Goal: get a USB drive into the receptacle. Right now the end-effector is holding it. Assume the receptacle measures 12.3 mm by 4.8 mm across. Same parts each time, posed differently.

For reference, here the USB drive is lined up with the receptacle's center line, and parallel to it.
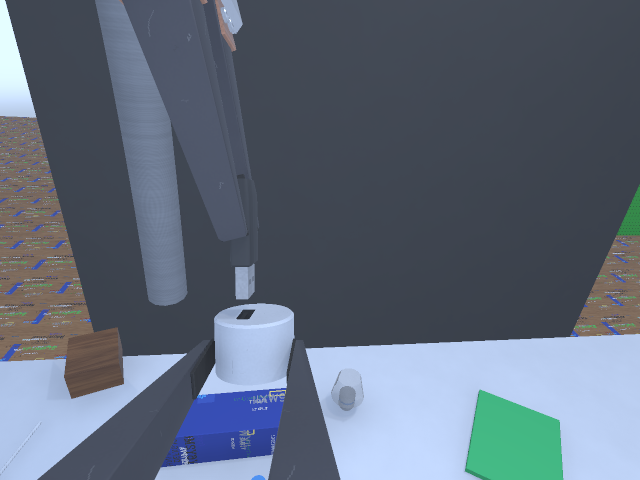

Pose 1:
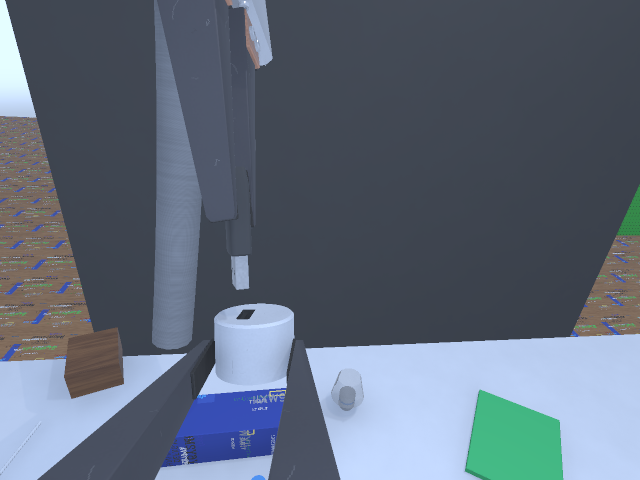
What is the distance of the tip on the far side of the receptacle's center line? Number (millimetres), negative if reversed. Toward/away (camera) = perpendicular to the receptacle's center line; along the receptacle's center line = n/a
-1
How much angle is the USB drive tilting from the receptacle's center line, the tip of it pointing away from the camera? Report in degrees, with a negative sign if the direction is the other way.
-1
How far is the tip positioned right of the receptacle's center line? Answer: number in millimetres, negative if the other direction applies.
-2
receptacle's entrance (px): [246, 314]
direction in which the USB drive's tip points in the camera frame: [0.03, 1.00, 0.08]

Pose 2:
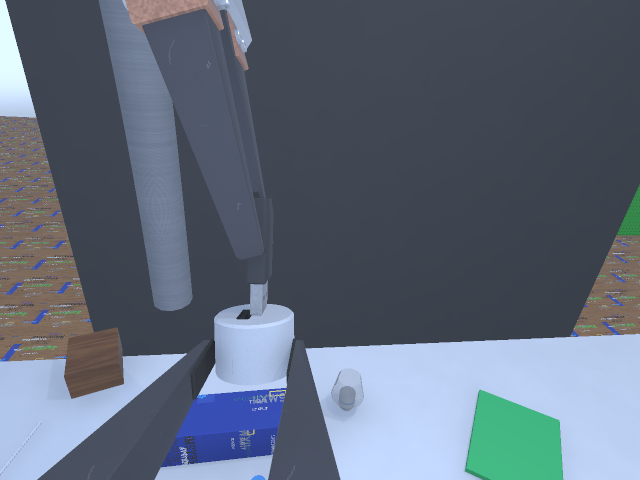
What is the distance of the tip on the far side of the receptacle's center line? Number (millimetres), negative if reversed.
3
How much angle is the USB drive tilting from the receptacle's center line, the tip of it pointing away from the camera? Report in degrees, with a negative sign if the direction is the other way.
2
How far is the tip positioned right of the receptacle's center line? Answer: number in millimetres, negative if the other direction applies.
5
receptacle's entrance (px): [246, 314]
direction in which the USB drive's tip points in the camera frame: [-0.05, 0.99, 0.11]

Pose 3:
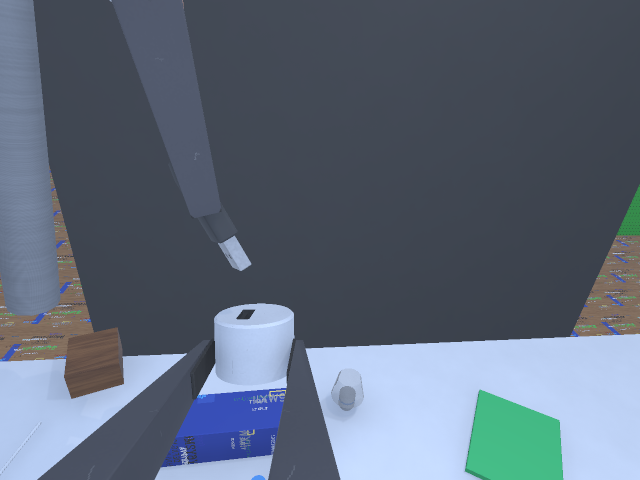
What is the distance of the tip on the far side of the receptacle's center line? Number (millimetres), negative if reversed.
-3
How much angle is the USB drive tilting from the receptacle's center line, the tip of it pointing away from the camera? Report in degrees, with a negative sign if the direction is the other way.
5
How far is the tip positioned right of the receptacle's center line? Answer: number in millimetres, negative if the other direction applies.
-1
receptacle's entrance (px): [246, 314]
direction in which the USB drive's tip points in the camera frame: [0.44, 0.86, 0.26]

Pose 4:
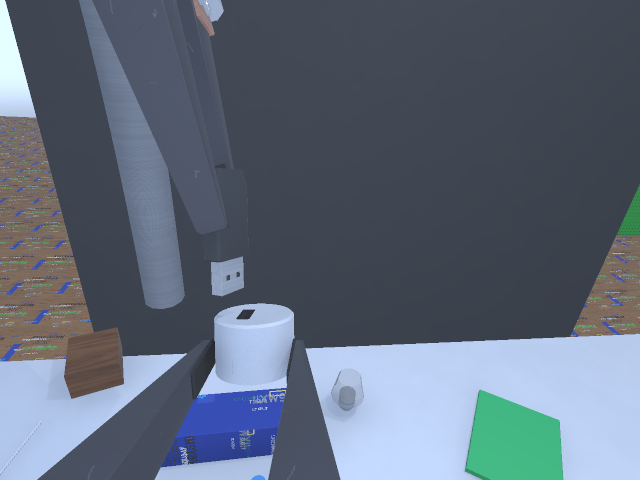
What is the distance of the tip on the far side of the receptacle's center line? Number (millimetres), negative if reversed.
-5
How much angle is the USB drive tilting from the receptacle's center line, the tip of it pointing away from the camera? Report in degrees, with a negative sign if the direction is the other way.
2
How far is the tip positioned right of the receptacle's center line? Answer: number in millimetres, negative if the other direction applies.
-6
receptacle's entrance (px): [246, 314]
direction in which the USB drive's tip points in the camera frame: [0.00, 0.99, 0.13]

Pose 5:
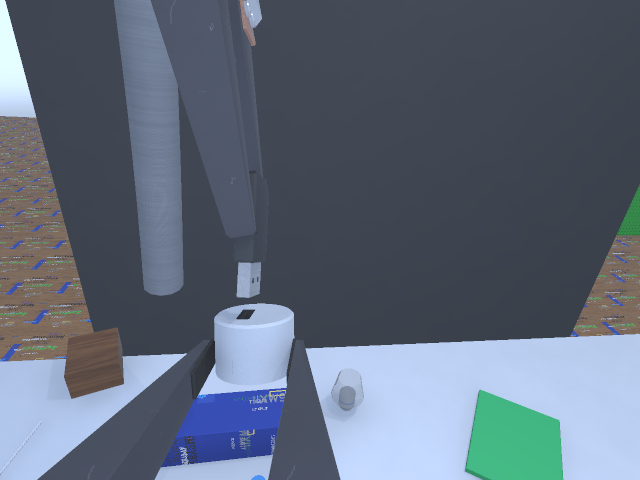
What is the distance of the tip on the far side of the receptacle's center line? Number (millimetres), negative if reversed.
-6
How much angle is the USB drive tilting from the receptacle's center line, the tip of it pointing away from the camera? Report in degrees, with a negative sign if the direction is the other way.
-7
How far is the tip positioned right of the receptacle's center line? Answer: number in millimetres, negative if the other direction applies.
1
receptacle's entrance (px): [246, 314]
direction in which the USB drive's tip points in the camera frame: [-0.05, 1.00, -0.04]
